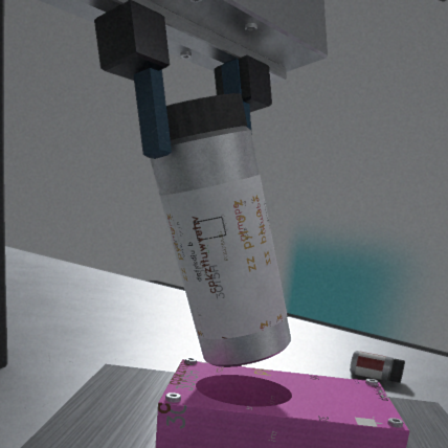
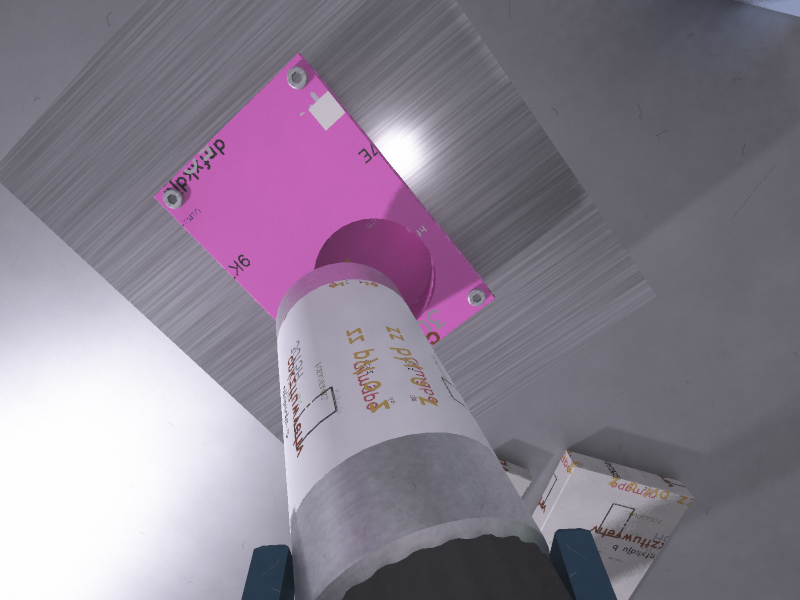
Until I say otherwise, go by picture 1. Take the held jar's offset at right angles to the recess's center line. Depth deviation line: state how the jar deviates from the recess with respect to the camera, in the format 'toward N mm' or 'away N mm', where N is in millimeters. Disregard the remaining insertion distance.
away 15 mm
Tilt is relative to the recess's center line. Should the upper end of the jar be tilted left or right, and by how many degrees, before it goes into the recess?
Right, 18 degrees
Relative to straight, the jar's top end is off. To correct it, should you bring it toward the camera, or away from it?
away
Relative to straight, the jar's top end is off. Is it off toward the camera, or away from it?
toward
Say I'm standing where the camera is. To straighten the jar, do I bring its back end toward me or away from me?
Away
